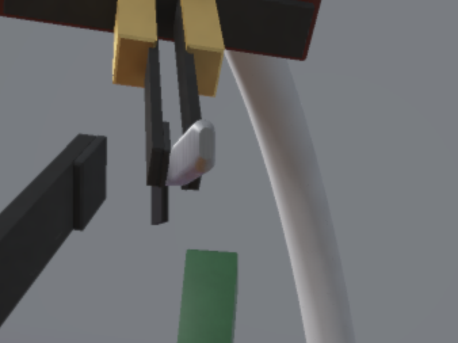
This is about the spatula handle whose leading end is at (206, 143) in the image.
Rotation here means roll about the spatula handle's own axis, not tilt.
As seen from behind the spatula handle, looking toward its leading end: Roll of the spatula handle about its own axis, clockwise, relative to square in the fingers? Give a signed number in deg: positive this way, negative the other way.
5
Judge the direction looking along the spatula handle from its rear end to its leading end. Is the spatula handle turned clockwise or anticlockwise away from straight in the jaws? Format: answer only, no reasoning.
clockwise
